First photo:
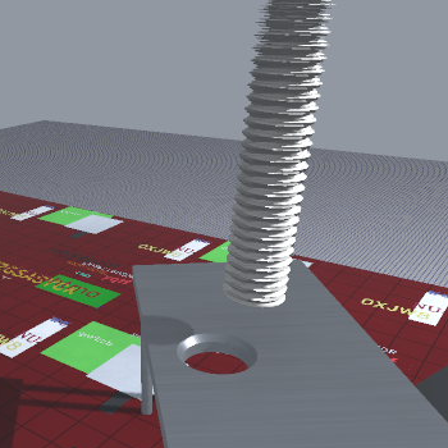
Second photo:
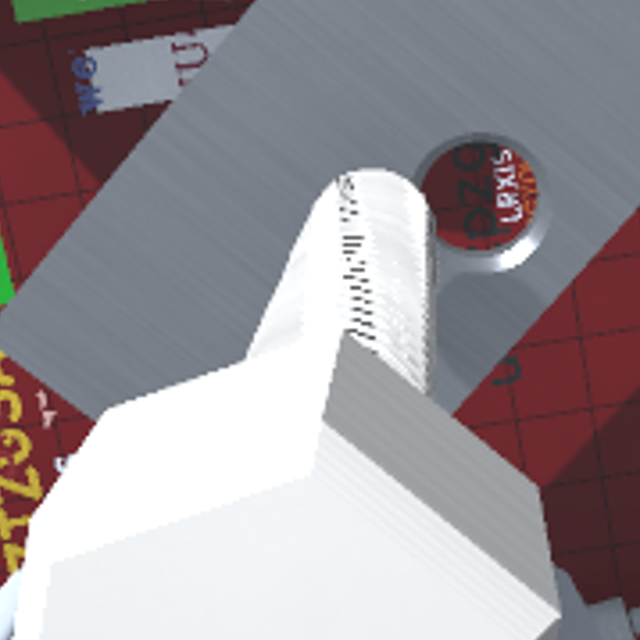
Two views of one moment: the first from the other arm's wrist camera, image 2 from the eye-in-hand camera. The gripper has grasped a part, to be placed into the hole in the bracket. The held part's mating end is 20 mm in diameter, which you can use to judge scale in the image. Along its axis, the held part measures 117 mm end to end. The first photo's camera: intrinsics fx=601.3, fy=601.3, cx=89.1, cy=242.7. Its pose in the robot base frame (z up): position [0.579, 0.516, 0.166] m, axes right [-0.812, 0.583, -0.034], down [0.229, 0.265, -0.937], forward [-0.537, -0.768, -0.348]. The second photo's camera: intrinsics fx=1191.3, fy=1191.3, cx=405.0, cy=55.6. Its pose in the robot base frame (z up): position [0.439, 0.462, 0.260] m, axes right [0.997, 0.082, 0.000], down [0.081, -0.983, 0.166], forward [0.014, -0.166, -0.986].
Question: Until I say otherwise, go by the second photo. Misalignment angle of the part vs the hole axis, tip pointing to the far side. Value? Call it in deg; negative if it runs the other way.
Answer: 4

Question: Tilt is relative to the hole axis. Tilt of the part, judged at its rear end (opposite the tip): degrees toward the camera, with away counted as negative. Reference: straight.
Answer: 4°

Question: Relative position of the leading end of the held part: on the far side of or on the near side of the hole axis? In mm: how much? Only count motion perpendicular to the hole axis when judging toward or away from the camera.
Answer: near side, 1.1 mm

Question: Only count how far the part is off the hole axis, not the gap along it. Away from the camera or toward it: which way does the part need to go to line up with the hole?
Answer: away

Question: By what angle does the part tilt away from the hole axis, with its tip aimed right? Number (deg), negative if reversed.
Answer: 1

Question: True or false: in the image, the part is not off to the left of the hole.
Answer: False

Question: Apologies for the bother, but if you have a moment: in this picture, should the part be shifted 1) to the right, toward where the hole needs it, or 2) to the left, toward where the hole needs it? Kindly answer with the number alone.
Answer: 1

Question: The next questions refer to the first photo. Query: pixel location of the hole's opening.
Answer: (216,352)

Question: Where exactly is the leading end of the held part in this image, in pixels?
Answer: (253,294)

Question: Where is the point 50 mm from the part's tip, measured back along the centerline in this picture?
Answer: (276,137)

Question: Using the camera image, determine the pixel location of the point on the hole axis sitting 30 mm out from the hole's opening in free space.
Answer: (220,261)

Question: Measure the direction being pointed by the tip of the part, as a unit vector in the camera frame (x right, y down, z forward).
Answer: [-0.03, 0.92, 0.38]

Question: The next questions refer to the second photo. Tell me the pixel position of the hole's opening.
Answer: (480,203)

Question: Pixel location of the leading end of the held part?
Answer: (372,229)

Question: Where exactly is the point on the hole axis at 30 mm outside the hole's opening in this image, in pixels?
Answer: (493,265)

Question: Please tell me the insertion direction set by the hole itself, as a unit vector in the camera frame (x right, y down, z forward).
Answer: [0.00, -0.17, 0.99]

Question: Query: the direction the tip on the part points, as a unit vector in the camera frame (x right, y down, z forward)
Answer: [0.02, -0.10, 0.99]

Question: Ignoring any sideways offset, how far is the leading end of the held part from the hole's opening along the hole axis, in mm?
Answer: 13.8 mm

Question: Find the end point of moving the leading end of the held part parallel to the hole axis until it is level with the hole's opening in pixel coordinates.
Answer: (375,203)

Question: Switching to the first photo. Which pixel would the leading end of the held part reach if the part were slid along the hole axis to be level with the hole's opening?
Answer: (250,333)

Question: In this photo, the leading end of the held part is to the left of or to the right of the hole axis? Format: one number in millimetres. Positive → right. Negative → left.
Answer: 10.1

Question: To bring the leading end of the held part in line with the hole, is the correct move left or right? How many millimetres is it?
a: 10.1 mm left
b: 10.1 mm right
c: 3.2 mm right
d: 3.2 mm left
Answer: a
